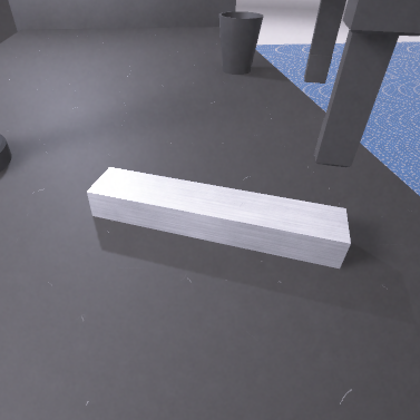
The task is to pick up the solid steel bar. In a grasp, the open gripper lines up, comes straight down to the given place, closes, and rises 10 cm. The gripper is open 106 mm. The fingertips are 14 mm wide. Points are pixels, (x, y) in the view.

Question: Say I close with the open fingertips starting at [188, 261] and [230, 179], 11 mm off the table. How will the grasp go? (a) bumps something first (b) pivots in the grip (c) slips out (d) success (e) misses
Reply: d
